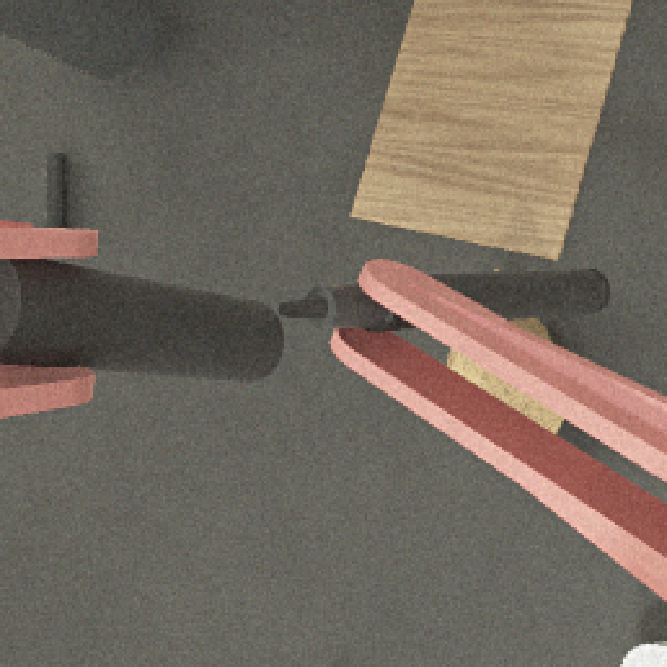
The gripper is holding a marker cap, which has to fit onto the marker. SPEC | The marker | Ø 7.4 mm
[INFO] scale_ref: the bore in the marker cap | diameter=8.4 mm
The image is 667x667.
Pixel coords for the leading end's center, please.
(249, 341)

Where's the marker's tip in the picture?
(283, 309)

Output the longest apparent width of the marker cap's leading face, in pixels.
83 px

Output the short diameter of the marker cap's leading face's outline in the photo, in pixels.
70 px

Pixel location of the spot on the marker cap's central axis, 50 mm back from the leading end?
(9, 308)

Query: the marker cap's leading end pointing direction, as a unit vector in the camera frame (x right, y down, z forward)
[0.57, 0.16, 0.80]

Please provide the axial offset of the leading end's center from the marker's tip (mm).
7.2 mm

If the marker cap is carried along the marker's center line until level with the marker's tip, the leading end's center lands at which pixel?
(282, 338)

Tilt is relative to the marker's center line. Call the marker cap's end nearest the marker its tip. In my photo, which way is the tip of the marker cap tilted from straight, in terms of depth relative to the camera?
Away from the camera

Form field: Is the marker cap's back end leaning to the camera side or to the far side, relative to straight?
The back end leans 14° to the camera side.

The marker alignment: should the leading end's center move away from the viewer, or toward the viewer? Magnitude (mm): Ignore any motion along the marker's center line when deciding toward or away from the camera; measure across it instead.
Toward, 0.7 mm

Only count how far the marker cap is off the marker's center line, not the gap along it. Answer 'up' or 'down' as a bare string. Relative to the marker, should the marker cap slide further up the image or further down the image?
up

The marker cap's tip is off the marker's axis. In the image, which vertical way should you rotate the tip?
Up

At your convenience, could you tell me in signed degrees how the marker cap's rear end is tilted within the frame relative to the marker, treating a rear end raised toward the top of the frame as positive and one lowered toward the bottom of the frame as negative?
+7°
